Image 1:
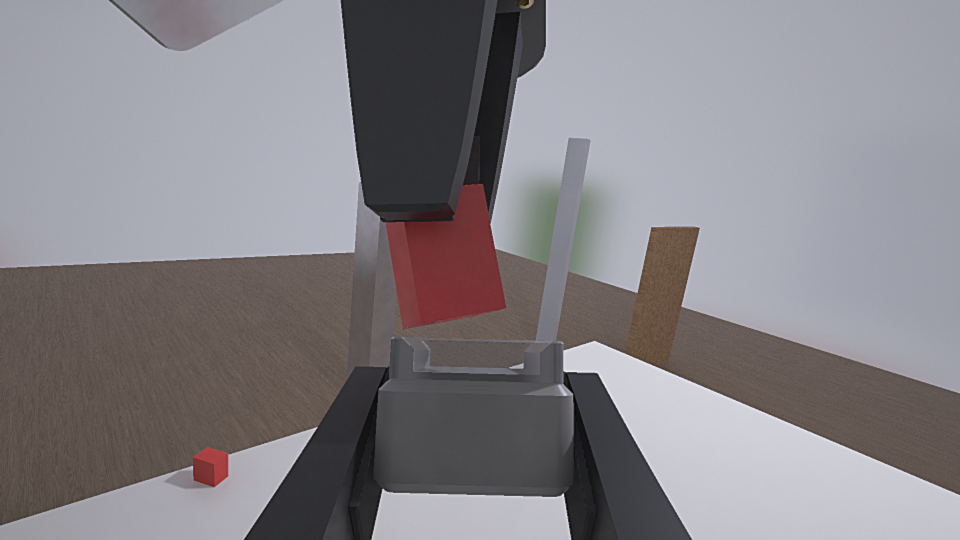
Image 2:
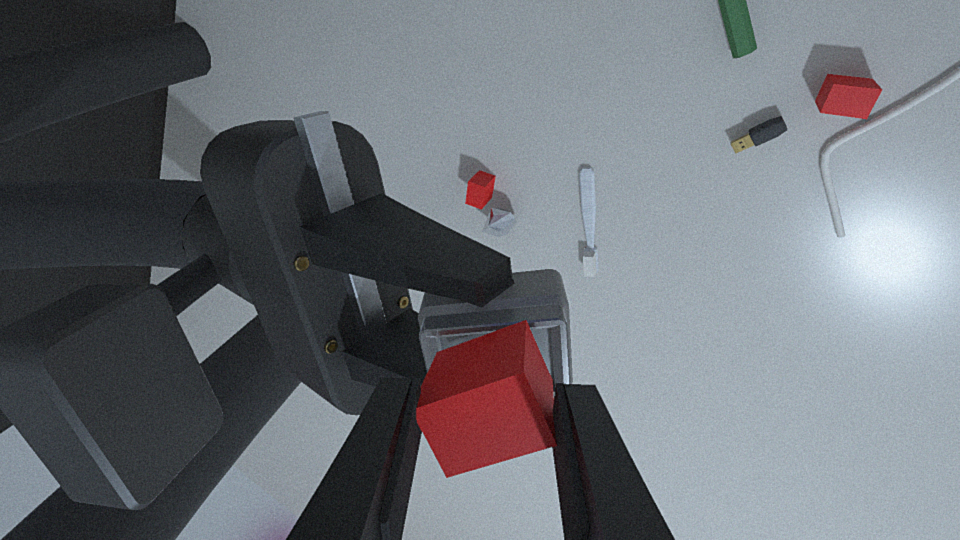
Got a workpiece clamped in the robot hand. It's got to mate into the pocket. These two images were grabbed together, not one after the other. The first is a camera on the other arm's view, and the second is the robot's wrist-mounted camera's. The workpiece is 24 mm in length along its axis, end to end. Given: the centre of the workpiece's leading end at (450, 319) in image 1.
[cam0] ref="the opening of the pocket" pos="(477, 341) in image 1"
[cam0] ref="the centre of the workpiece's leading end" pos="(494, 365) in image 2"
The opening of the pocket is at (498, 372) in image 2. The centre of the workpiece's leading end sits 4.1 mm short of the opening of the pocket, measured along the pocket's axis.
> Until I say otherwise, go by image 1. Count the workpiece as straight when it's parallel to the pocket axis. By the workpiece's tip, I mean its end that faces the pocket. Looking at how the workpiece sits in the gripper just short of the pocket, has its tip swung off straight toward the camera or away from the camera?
Its tip has swung 3° away from the camera.

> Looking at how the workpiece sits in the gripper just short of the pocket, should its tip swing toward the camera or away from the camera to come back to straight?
Its tip should swing 3° toward the camera.

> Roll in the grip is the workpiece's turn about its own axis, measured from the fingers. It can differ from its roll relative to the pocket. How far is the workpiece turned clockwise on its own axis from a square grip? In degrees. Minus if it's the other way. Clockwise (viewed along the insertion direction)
-25

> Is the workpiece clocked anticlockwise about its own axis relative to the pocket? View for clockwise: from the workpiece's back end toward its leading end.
yes
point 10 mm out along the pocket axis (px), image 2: (498, 401)
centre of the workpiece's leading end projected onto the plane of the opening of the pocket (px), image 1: (449, 340)
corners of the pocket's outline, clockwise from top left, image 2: (434, 342), (552, 332), (557, 400), (449, 408)

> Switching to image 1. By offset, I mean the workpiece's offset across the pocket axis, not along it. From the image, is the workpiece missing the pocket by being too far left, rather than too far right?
Yes

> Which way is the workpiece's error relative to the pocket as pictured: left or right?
Left
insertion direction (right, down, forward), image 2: [0.03, -0.47, 0.88]
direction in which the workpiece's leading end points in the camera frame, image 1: [0.18, 0.98, -0.12]
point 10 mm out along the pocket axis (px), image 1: (478, 292)
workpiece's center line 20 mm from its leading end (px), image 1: (433, 225)
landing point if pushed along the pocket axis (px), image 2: (494, 354)

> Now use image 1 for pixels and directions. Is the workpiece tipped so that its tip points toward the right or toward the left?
Its tip points toward the right.

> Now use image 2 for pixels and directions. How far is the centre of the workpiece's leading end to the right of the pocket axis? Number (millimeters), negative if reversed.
-0.9

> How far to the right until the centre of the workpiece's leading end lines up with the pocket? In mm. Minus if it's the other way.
0.9
